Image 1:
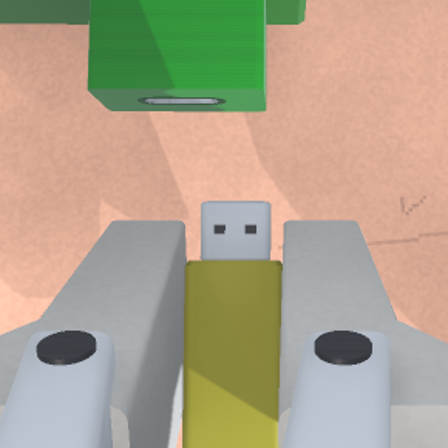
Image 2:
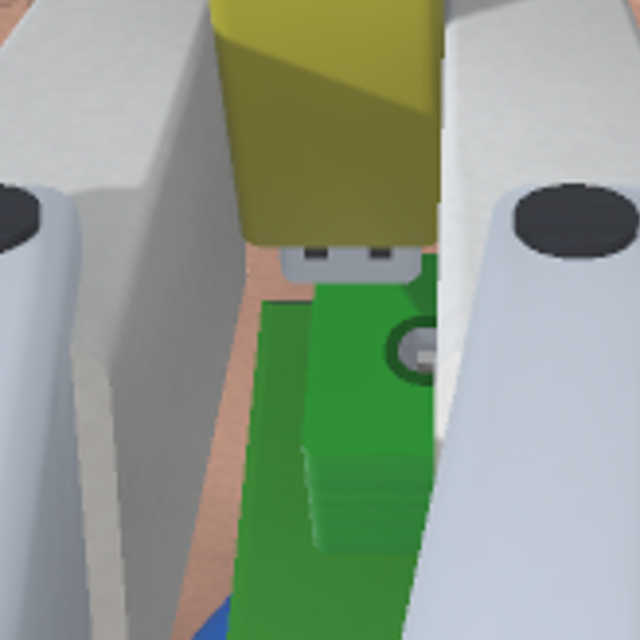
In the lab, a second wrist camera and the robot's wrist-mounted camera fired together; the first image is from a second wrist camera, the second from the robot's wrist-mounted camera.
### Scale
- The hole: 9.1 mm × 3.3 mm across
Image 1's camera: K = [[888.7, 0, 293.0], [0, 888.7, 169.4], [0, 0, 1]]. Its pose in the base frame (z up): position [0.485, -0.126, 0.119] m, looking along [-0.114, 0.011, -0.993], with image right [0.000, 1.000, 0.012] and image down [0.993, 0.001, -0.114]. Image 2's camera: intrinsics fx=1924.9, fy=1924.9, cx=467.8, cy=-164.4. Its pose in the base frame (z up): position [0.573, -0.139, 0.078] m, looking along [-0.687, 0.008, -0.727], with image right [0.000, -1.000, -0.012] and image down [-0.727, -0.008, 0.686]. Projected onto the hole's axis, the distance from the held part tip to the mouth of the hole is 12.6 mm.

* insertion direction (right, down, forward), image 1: [0.00, -0.99, 0.11]
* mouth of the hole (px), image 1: (182, 100)
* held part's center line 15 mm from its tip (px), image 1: (235, 329)
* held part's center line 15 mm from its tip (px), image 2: (339, 106)
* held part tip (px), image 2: (351, 267)
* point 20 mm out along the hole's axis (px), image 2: (469, 159)
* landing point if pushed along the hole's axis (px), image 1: (236, 97)
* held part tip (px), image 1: (235, 201)
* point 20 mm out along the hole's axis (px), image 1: (179, 264)
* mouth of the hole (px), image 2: (468, 350)
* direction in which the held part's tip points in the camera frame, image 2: [0.00, 0.73, 0.69]
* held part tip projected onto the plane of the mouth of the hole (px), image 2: (359, 382)
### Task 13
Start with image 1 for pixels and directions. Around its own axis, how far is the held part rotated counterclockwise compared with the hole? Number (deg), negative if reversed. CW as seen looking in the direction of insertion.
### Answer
+1
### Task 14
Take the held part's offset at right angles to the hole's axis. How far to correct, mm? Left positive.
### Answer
6.6 mm
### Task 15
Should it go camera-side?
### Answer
No.
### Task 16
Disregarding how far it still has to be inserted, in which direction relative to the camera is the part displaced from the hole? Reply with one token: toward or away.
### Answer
toward
